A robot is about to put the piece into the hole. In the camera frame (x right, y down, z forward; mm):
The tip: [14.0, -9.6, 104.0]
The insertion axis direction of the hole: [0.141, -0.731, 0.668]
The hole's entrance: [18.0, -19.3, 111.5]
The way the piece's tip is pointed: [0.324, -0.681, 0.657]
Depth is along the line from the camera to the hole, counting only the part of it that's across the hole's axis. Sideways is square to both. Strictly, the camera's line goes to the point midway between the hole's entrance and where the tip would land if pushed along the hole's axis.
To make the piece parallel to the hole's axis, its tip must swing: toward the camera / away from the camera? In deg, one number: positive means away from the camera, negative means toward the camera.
-2.1

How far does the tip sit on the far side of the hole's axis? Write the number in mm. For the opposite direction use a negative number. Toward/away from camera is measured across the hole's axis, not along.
0.9

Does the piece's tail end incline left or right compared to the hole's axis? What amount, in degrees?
Left, 10.7°

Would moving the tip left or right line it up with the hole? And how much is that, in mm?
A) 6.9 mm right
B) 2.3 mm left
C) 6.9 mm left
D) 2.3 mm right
D
